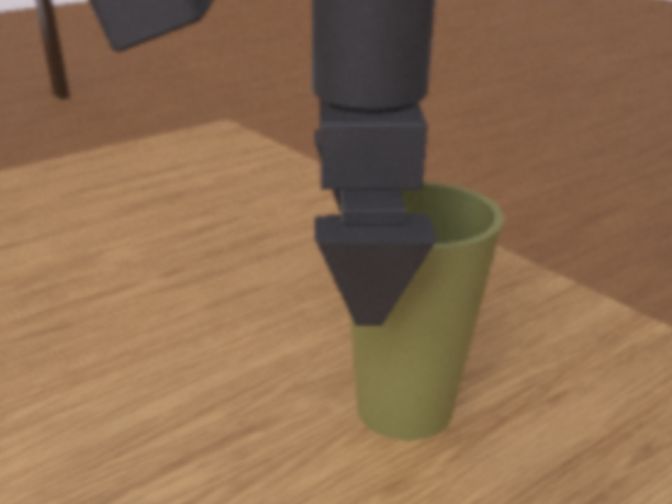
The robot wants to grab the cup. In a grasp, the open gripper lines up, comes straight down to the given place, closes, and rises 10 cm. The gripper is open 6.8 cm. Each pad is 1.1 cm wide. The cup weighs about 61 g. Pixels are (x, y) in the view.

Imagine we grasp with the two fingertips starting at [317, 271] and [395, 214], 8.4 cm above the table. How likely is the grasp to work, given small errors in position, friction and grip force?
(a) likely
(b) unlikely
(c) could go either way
c
